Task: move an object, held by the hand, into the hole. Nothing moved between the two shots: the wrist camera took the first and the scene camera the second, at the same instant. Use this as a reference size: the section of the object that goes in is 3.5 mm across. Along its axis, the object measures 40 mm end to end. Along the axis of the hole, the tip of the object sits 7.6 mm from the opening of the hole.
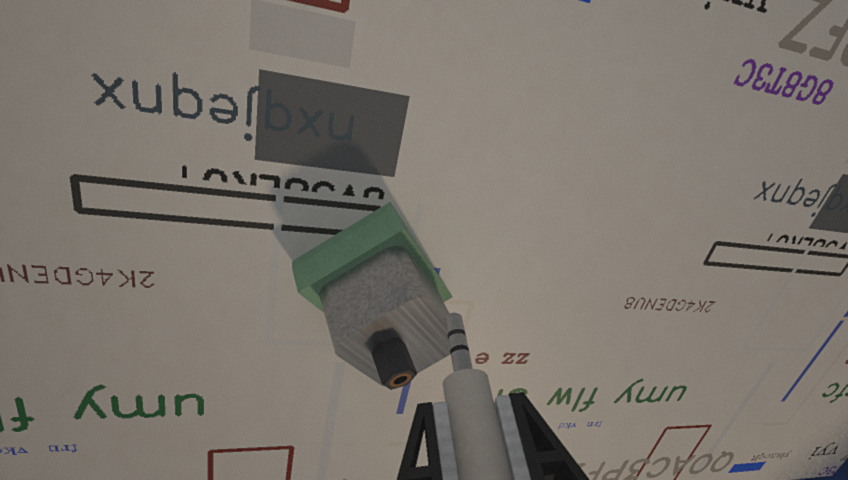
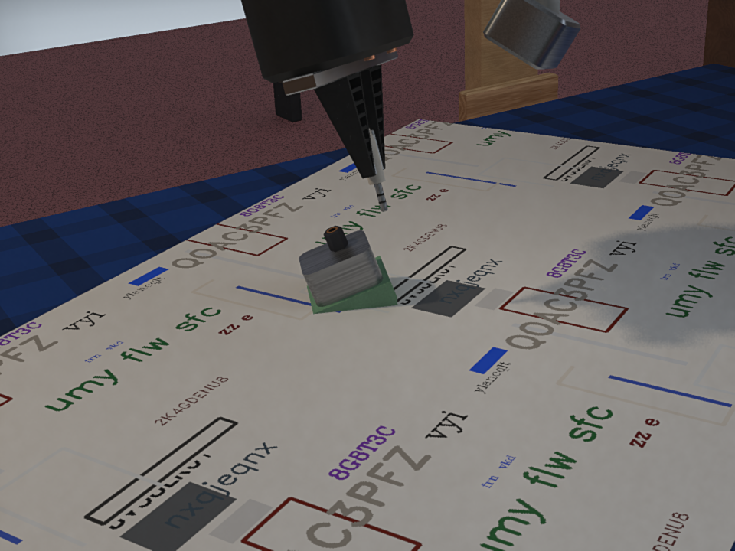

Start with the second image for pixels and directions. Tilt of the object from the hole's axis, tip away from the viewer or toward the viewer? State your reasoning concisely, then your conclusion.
If it were straight, the object would be seen about 68° from end-on
It's seen about 81° from end-on
Its tail end leans 81 - 68 = 13° away from the viewer, so its tip points toward the viewer
So: toward

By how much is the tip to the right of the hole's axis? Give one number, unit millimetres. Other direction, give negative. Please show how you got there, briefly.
Tip at [384, 211], hole at [332, 229]
Gap along the axis ≈ 7.6 mm
Pushed straight in, it lands at [390, 224]
Its miss has a component of 55.8 px to the right
Scale that way ≈ 2.07 px/mm
Offset = 55.8 / 2.07 = 27.0 mm
So: 27.0

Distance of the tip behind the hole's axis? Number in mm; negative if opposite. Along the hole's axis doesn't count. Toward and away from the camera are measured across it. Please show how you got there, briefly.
The second image: tip at [384, 211], hole at [332, 229]
The first image: tip at [452, 316], hole at [400, 380]
Let g be the gap along the axis, d the offset away from the second image's camera, and s the offset to the right in the second image
s ≈ 26.9 mm
In the second image it looks -1.7 mm out along the axis: 0.93 g + 0.38 d - 0.01 s = -1.7
In the first image it looks 14.0 mm across the axis (right is positive): -0.96 d - 0.28 s = 14.0
Solving: g = 7.6 mm, d = -22.4 mm
So: -22.4
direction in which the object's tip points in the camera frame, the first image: [-0.11, -0.69, 0.71]
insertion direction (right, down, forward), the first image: [-0.36, -0.67, 0.65]
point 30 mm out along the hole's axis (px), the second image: [309, 176]
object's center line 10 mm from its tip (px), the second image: [379, 190]
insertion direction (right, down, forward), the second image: [0.35, 0.83, 0.43]
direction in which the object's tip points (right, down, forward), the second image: [0.26, 0.94, 0.21]
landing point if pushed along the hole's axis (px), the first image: [438, 287]
